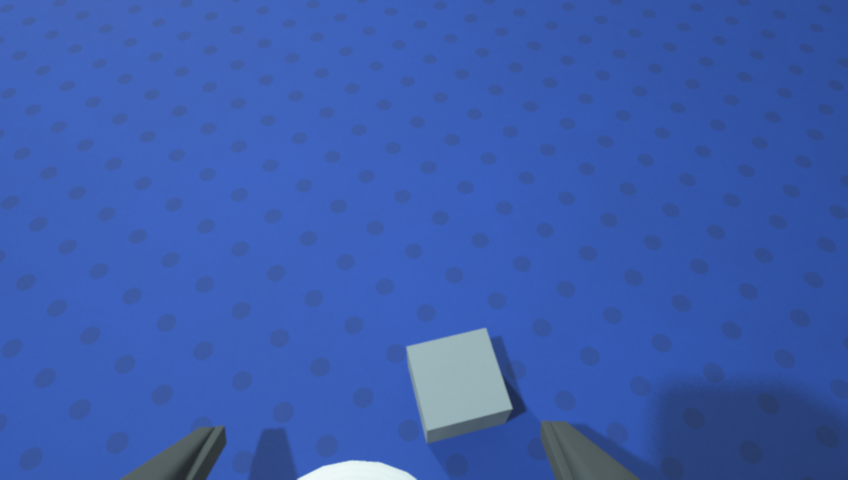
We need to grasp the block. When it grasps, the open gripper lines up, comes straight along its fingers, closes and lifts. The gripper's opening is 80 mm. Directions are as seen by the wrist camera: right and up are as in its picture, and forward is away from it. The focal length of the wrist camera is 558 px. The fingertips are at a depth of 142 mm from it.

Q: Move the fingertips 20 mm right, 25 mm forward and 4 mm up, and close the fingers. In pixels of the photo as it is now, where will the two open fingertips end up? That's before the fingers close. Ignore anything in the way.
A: (323, 390) and (590, 386)

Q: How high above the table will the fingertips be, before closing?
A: 7 mm

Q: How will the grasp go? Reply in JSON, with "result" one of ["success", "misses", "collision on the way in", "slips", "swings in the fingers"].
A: {"result": "success"}
